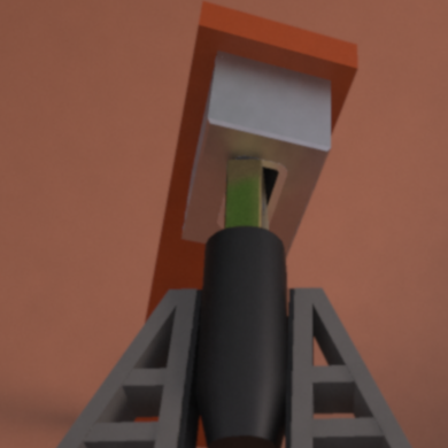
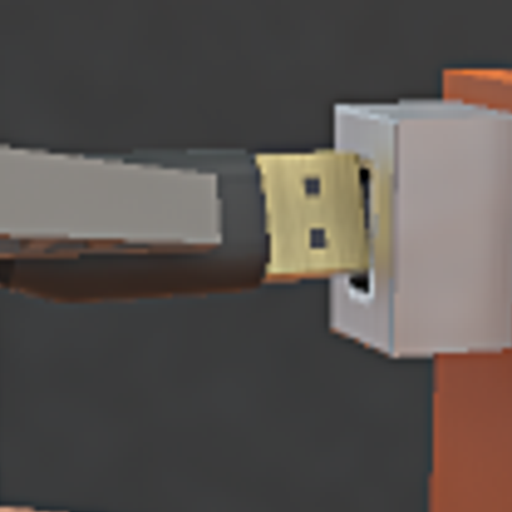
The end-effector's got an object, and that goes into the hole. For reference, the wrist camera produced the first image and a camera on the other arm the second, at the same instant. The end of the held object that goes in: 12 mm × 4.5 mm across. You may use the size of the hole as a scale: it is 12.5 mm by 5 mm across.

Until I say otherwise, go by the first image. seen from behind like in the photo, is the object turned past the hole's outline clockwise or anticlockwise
anticlockwise

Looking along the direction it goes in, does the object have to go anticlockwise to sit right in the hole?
No

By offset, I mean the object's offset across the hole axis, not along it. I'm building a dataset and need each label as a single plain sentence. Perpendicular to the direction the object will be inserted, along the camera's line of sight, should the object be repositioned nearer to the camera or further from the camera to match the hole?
It should be repositioned further from the camera.

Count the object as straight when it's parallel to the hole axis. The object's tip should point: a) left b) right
b

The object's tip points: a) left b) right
a

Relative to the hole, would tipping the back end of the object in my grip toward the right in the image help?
No
